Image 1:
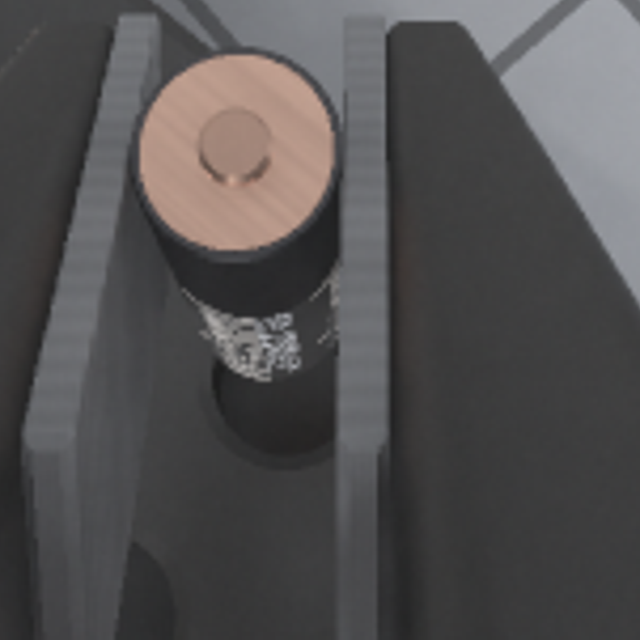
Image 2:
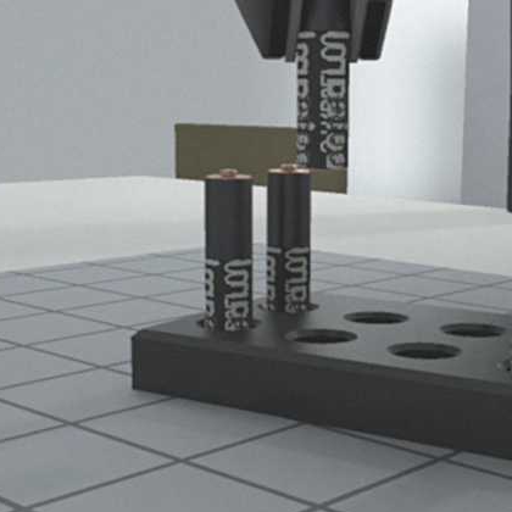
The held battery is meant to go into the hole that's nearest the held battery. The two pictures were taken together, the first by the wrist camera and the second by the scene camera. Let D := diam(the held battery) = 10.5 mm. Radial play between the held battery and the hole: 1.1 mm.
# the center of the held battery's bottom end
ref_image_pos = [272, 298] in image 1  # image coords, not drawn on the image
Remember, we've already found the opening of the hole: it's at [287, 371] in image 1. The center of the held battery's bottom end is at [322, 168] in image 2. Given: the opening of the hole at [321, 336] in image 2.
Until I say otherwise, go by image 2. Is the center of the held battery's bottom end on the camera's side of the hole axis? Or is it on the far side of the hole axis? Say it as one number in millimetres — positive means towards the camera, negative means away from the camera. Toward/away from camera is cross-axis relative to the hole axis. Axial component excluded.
0.5
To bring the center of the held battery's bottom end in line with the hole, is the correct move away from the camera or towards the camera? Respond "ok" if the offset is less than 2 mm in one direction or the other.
ok
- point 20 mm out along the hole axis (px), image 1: [277, 336]
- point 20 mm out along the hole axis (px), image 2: [322, 240]
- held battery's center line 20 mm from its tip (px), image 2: [323, 66]
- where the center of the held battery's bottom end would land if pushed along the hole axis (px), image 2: [320, 336]
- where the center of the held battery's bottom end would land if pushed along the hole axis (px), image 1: [291, 366]
